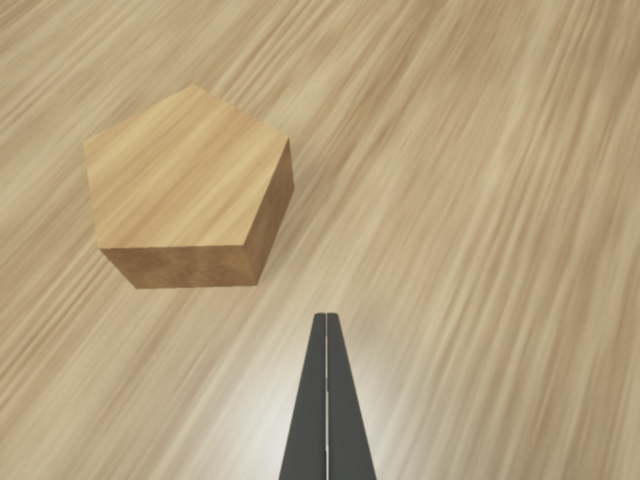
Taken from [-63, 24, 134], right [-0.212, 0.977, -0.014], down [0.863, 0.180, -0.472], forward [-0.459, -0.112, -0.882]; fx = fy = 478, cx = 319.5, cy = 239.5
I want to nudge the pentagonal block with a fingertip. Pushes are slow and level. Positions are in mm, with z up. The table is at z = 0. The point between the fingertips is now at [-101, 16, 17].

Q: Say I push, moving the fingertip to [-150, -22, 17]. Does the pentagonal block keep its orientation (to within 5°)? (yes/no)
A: no

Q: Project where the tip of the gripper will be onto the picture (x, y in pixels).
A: [239, 149]

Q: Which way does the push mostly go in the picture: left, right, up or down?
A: up

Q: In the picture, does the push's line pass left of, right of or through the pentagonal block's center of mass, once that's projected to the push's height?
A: Right of it

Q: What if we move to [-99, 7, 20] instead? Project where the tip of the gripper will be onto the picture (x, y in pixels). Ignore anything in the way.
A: [288, 319]

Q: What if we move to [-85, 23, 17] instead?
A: [342, 394]

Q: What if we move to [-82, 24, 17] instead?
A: [344, 406]

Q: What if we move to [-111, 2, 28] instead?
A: [278, 260]
